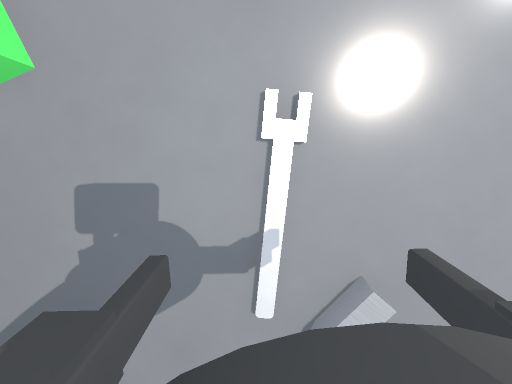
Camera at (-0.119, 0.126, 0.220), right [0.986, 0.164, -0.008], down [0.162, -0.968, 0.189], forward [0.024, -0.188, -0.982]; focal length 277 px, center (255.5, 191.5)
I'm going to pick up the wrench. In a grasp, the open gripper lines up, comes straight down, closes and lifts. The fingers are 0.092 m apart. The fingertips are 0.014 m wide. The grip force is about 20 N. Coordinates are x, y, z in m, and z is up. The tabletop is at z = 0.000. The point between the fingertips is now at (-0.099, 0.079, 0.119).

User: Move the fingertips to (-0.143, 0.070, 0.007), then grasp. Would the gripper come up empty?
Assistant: Yes
